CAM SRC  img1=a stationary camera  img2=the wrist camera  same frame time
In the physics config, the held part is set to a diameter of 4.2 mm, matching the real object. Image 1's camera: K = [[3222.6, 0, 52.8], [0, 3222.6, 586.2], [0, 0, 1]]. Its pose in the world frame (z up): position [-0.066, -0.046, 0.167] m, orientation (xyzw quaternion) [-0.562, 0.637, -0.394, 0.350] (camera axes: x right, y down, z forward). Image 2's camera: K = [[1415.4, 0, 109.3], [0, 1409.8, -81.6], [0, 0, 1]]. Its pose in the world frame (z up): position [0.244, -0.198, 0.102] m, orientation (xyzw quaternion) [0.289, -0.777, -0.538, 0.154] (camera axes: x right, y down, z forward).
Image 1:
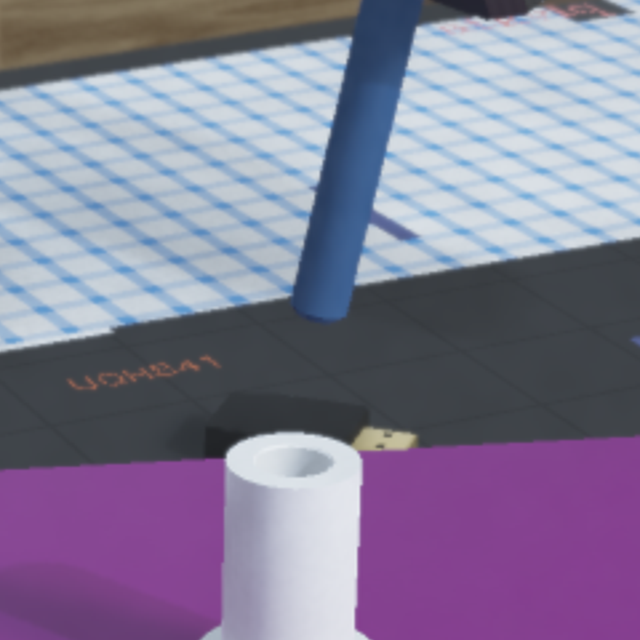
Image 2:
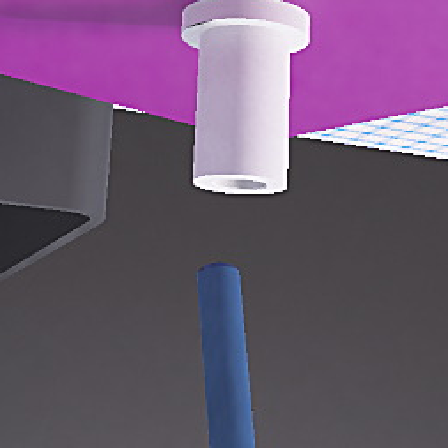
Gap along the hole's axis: 9.3 mm
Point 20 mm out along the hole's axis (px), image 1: [302, 198]
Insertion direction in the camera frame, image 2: [0.07, -0.92, 0.37]
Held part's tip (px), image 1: [316, 315]
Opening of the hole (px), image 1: [293, 460]
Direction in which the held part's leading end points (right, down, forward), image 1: [-0.19, 0.89, 0.41]
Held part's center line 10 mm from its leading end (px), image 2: [225, 369]
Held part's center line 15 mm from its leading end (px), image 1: [363, 119]
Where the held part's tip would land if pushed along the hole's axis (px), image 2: [221, 173]
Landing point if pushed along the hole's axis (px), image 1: [312, 433]
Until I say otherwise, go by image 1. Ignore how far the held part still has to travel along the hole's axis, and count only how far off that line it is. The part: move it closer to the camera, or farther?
Closer
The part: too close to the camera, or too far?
Too far
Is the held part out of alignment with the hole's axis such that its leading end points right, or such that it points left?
Left
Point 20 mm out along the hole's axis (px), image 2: [232, 384]
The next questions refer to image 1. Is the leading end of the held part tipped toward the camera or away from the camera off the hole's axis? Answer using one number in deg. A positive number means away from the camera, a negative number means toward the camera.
-3
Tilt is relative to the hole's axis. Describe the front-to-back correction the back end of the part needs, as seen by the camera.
Leaning toward the camera
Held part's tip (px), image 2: [217, 266]
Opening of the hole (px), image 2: [239, 184]
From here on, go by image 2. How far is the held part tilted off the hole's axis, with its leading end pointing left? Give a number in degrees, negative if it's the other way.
+7
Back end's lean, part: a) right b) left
a
